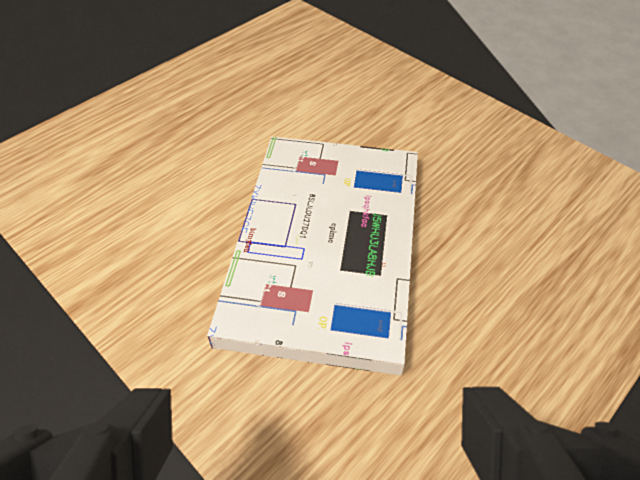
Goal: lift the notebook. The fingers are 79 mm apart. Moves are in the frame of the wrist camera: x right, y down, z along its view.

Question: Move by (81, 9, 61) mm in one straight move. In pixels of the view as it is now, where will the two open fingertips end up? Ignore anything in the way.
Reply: (425, 388) and (630, 387)

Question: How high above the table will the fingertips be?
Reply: 16 mm

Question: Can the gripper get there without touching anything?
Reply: Yes
